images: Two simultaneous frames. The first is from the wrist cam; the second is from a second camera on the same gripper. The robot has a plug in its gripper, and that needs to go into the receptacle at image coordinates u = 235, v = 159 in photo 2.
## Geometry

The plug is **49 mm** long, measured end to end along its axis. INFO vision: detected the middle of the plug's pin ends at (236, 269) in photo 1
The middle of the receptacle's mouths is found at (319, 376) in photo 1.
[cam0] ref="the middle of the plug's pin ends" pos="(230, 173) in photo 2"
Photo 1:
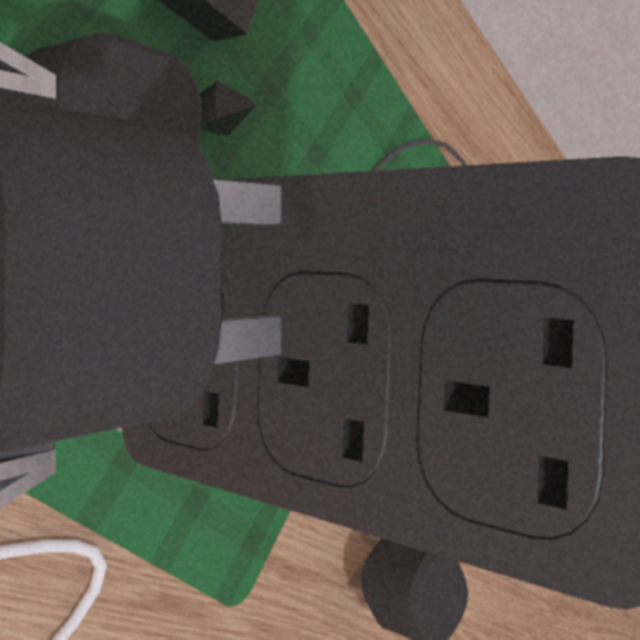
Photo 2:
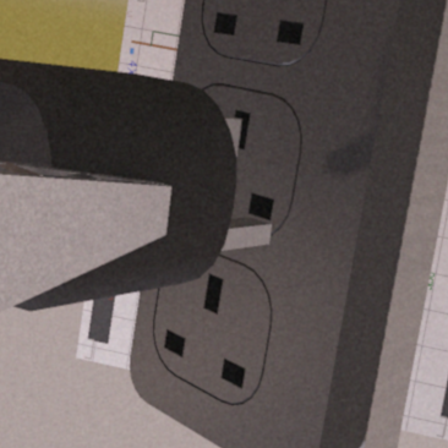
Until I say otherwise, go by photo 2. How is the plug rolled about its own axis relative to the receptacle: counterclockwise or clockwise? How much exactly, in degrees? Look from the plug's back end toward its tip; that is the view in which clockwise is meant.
1° counterclockwise

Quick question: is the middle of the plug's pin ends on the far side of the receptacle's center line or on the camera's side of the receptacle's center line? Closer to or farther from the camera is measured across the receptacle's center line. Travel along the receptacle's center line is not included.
Camera's side

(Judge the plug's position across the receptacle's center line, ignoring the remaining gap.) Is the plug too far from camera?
No

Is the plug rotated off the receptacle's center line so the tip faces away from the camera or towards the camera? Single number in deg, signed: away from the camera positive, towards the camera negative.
-3
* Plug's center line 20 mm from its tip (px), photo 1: (139, 271)
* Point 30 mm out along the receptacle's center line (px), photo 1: (193, 389)
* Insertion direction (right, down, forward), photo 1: [0.61, 0.04, 0.79]
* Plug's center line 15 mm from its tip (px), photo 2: (169, 174)
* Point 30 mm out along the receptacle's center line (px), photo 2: (132, 156)
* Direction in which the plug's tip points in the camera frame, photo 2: [0.58, 0.00, 0.82]
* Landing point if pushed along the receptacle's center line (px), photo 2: (297, 173)
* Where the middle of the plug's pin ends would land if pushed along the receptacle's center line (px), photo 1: (321, 272)

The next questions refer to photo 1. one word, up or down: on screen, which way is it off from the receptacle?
up
